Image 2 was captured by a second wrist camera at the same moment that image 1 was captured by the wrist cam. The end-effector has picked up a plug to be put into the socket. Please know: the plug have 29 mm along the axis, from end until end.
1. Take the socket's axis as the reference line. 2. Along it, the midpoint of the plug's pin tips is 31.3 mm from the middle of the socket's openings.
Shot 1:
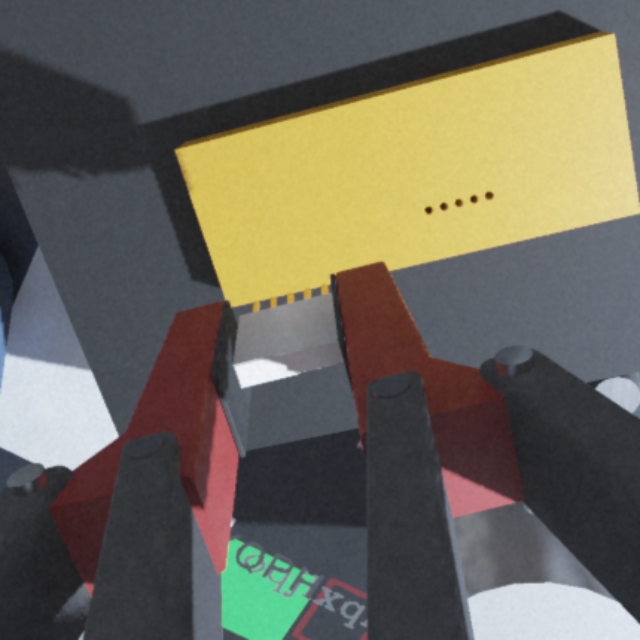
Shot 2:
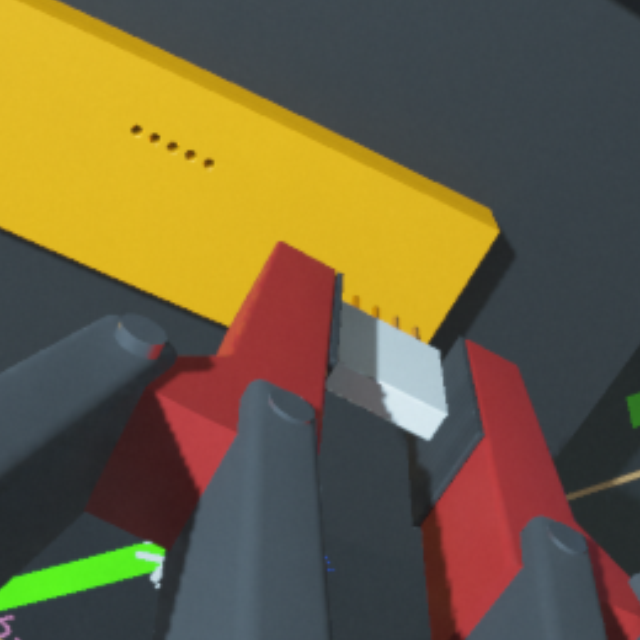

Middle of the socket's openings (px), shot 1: (458, 203)
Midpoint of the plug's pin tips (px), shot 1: (290, 295)
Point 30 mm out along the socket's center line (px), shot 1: (470, 243)
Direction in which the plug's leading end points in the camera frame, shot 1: [-0.06, -0.38, 0.92]
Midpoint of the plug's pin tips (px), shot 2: (375, 309)
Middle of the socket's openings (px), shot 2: (172, 147)
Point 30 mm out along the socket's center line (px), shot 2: (151, 217)
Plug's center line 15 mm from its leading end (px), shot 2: (376, 351)
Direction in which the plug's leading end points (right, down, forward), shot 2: [-0.06, -0.38, 0.92]
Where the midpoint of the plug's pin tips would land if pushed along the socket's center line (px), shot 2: (362, 225)
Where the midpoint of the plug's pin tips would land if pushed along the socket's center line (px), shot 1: (306, 246)

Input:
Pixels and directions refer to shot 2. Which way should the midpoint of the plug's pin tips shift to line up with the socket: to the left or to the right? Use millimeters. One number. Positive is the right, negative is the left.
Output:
-34.2

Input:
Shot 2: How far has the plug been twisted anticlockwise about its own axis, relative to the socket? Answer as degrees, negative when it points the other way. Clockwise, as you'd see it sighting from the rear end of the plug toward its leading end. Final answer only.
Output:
-1

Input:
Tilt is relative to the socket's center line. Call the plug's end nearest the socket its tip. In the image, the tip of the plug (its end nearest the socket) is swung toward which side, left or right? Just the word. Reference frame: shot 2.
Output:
right

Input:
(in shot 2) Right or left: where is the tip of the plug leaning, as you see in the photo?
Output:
right

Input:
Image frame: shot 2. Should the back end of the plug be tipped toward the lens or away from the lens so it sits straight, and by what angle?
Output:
Away from the lens, 6°

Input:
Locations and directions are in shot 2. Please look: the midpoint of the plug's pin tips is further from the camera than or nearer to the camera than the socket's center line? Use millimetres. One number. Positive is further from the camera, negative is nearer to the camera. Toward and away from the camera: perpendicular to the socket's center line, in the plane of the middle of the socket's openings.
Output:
13.2

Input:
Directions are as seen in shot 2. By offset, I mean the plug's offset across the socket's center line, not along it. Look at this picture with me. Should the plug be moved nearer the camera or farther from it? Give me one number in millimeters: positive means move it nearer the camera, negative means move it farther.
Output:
+13.2 mm
